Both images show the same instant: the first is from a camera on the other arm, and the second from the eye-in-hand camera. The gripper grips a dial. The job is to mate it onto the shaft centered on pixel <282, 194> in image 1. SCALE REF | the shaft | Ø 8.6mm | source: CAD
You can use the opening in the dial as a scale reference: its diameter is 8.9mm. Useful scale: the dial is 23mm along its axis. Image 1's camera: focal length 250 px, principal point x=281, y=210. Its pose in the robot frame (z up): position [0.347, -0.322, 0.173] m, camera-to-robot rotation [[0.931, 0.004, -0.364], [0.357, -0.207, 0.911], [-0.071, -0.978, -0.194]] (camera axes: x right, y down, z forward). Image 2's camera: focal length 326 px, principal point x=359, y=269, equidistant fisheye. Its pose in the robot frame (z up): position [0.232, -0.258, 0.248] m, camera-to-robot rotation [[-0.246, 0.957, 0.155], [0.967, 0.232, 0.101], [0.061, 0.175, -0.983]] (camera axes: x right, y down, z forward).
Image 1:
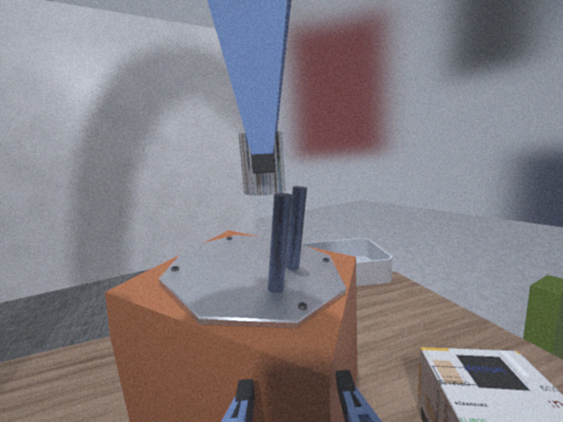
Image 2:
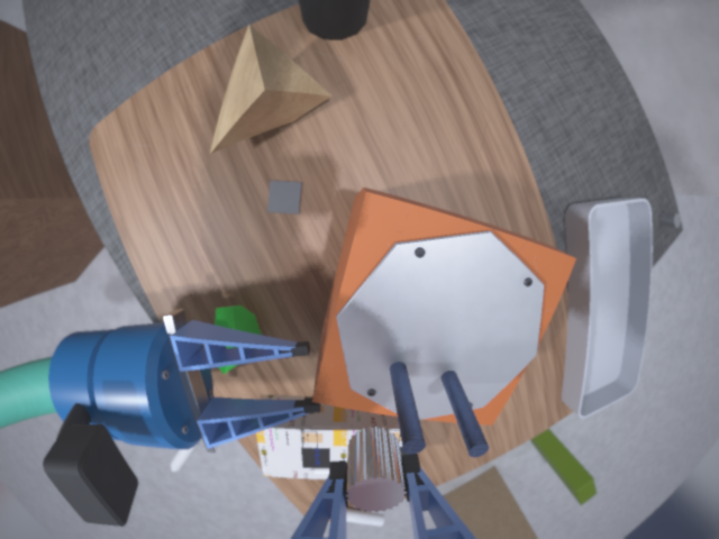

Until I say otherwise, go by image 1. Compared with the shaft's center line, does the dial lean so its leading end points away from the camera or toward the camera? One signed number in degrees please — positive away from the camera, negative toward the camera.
0

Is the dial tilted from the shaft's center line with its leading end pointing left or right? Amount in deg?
Right, 8°

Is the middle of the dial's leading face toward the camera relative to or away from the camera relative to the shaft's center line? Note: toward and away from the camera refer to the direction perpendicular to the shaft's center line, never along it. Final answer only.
Toward

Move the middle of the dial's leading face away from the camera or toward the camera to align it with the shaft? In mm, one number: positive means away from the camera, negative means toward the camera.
+14

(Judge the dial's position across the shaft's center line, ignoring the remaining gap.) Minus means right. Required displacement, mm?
-8 mm

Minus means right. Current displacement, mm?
8 mm

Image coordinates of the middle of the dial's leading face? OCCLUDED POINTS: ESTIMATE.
x=264, y=191

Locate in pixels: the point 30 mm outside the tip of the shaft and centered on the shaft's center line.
x=288, y=127

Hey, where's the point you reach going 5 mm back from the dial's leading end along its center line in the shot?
x=263, y=179

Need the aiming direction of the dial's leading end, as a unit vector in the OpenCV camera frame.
[0.06, 0.97, 0.25]

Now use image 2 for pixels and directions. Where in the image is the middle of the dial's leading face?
x=373, y=445

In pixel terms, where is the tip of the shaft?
x=414, y=447

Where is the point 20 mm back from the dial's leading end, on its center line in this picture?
x=375, y=488

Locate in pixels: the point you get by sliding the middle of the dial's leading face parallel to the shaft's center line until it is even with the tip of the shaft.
x=372, y=438

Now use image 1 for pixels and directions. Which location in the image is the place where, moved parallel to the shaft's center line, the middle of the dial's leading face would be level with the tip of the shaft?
x=264, y=199

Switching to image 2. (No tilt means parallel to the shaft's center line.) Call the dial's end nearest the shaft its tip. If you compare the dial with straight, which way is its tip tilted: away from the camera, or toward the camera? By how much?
Away from the camera, 8 degrees
